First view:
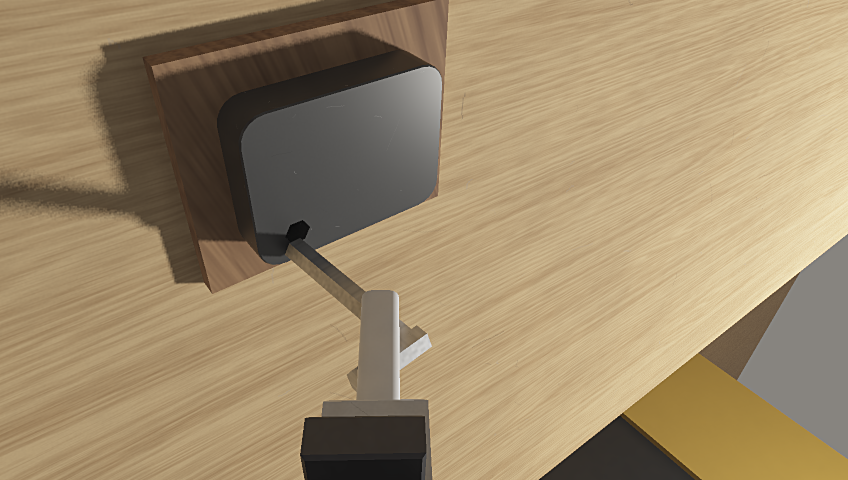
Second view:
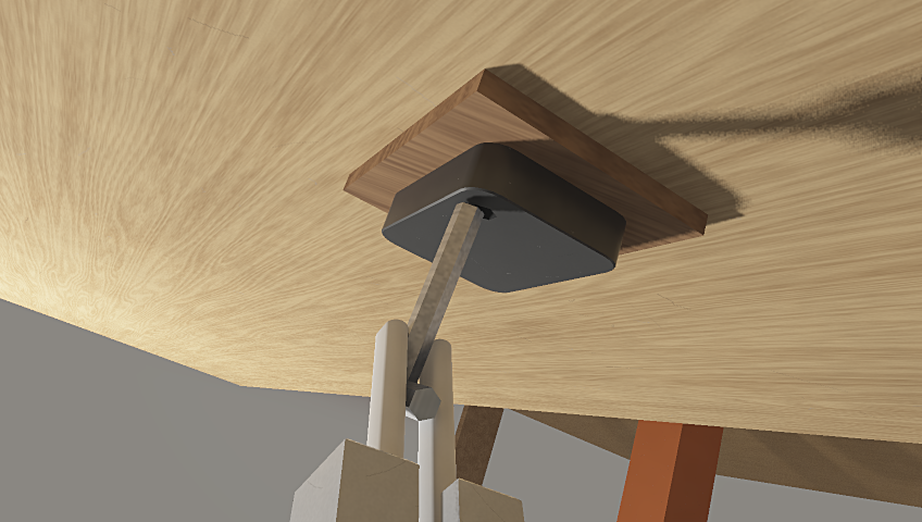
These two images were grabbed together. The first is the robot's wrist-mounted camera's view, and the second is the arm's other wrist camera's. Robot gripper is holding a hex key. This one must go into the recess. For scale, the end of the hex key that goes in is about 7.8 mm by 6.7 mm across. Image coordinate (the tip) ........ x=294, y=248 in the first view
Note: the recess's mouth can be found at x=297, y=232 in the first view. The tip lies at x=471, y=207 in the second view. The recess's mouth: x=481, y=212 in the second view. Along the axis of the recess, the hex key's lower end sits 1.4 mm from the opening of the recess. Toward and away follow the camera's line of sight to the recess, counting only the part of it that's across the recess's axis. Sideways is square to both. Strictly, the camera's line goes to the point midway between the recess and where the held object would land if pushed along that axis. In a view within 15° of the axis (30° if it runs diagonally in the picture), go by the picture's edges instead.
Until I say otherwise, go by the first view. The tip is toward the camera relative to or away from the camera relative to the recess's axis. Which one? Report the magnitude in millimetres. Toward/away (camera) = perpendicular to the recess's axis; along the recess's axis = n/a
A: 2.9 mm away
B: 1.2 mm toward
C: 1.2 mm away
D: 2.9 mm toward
A
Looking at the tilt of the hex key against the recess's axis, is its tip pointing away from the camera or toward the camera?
Toward
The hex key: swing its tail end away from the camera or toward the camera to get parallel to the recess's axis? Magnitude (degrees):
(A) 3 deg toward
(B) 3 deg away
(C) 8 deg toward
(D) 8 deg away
A
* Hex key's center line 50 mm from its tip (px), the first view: x=407, y=342
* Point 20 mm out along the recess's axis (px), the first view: x=332, y=268
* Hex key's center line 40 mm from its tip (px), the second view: x=413, y=350
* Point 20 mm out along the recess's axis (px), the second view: x=459, y=280
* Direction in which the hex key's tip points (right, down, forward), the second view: [0.36, -0.90, 0.24]
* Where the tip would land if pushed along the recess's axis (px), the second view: x=472, y=203
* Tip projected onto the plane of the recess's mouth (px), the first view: x=292, y=245
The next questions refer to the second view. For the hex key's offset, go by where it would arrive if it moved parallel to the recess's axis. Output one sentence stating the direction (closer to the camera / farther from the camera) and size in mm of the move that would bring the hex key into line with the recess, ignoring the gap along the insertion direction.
Move it 3.8 mm farther from the camera.
